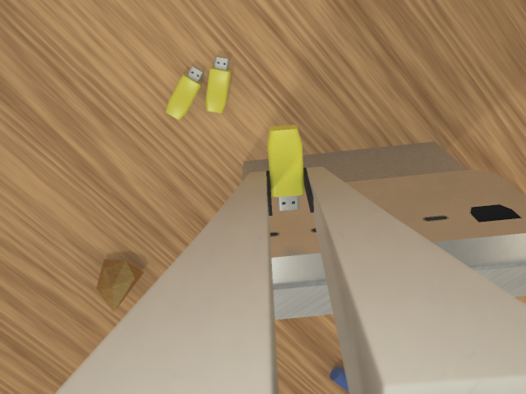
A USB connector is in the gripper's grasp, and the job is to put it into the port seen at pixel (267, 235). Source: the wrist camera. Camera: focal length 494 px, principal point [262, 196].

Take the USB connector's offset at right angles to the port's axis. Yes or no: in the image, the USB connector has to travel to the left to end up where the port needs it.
Yes
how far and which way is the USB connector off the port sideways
9.4 mm right
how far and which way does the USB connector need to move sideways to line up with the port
9.4 mm left
